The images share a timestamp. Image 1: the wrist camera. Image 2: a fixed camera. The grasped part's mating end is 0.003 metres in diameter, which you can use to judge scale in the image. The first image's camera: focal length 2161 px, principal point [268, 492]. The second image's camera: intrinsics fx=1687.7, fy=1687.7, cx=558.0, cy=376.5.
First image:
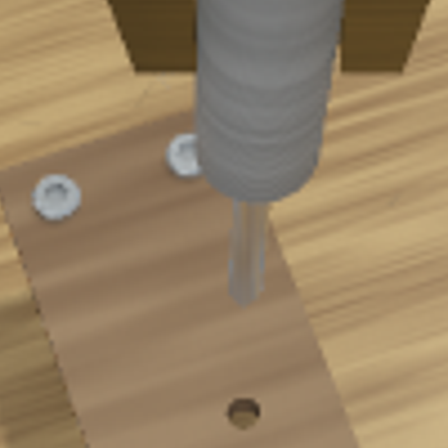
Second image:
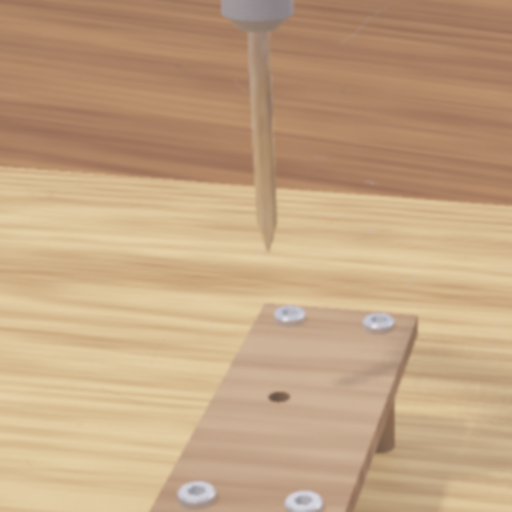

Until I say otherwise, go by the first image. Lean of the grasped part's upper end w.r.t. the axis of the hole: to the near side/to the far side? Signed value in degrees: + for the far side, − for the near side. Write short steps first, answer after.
Lower end at [242, 305]
50 mm back along its center line: [266, 45]
If it were straight, that would be at [234, 3]
The difference has a component of 42.4 px to the near side
At about 12.8 px/mm, that's 42.4 / 12.8 = 3.3 mm
Its upper end leans asin(3.3 / 50) = 4° that way, so its lower end points to the far side
Answer: -4
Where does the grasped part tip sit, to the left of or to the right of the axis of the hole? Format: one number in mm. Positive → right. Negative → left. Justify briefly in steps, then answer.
Lower end at [242, 305], hole at [243, 413]
Gap along the axis ≈ 24.3 mm
Pushed straight in, it lands at [245, 405]
Its miss has a component of 2.1 px right
Scale that way ≈ 9.94 px/mm
Offset = 2.1 / 9.94 = 0.2 mm
Answer: +0.2
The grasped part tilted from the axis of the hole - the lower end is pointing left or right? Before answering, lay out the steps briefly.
Lower end at [242, 305]
50 mm back along its center line: [266, 45]
If it were straight, that would be at [234, 3]
The difference has a component of 30.1 px right
At about 14.69 px/mm, that's 30.1 / 14.69 = 2.0 mm
Its upper end leans asin(2.0 / 50) = 2° that way, so its lower end points left
Answer: left
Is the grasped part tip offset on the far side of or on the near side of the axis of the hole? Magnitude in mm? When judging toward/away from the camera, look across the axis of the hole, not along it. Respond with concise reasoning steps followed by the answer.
The first image: lower end at [242, 305], hole at [243, 413]
The second image: lower end at [268, 251], hole at [279, 396]
Let g be the gap along the axis, d the offset away from the first image's camera, and s the offset to the right in the first image
s ≈ 0.2 mm
In the first image it looks 9.7 mm out along the axis: 0.37 g + 0.93 d = 9.7
In the second image it looks 20.7 mm out along the axis: 0.87 g - 0.42 d + 0.27 s = 20.7
Solving: g = 24.1 mm, d = 0.8 mm
Answer: 0.8 mm to the far side
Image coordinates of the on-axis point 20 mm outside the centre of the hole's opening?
[241, 333]
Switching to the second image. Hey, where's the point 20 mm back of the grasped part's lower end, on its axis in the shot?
[262, 115]
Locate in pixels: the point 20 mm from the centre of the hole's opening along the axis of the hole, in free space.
[273, 276]
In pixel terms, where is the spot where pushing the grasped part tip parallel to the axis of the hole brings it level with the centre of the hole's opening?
[275, 399]
